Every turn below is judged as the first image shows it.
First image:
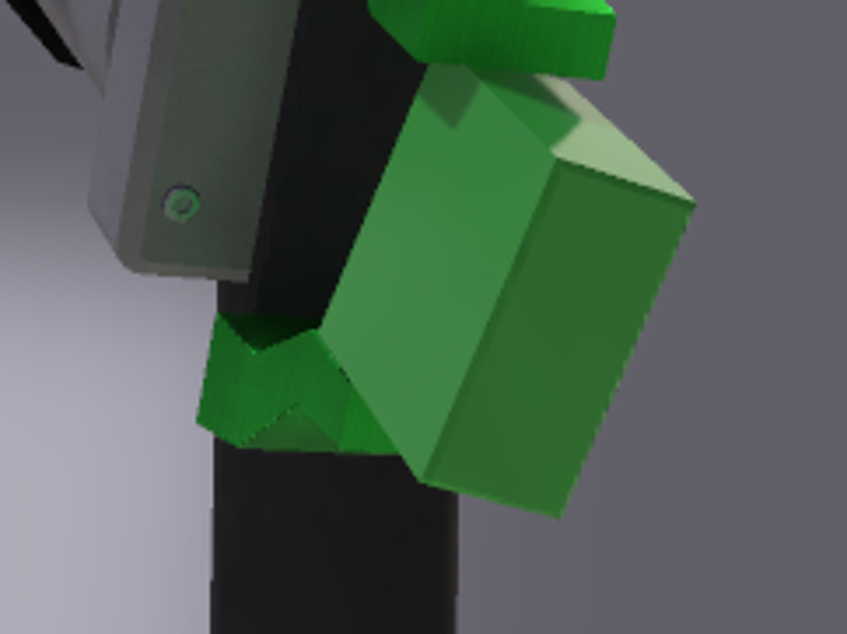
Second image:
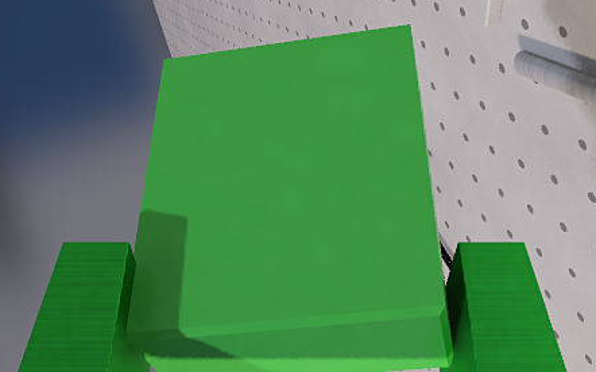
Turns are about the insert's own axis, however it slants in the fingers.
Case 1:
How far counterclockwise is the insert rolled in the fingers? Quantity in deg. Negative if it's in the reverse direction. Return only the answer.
-11.7
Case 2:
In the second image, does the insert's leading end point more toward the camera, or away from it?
away
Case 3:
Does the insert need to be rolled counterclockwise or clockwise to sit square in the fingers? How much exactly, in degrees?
11.7° counterclockwise
